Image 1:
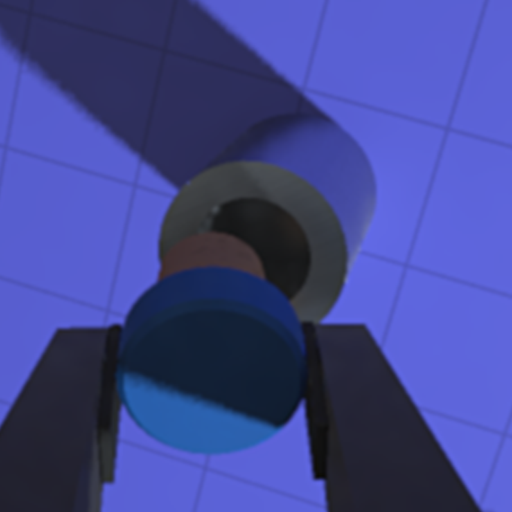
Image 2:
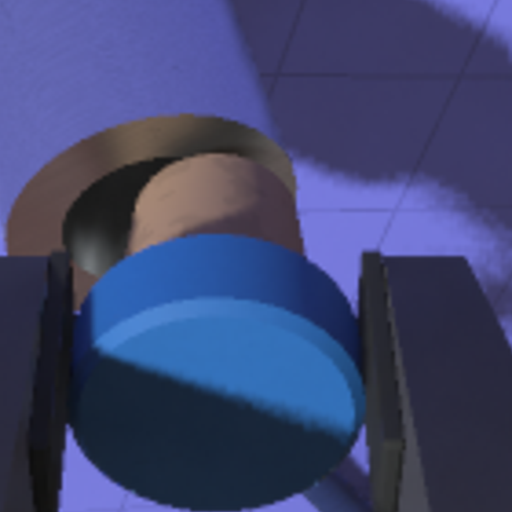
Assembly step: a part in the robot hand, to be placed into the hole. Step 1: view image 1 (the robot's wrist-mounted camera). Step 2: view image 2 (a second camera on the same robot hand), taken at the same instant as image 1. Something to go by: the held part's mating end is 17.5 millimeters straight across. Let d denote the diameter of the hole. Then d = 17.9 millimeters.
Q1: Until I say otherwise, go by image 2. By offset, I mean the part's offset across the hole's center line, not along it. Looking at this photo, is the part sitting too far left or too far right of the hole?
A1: It's sitting too far right.

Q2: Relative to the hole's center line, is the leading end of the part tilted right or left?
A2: right

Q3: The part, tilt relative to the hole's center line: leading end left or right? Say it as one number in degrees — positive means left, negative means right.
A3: -11.0

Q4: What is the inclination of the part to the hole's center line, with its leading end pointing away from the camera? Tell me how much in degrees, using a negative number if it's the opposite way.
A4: 15.1

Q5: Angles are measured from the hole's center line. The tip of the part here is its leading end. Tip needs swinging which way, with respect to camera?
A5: Toward the camera.
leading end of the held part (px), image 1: (210, 278)
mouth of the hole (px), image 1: (251, 255)
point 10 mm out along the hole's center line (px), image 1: (237, 275)
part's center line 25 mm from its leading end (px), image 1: (212, 377)
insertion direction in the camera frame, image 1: [0.22, -0.27, 0.94]
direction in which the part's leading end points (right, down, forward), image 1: [-0.02, -0.48, 0.88]
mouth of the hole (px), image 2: (153, 221)
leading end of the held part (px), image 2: (216, 221)
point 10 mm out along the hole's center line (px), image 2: (176, 302)
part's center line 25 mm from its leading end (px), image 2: (216, 407)
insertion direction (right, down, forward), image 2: [-0.24, -0.80, 0.56]
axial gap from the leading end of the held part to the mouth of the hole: 4 mm
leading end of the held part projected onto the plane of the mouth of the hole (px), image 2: (206, 192)
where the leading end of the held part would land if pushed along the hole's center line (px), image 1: (216, 271)
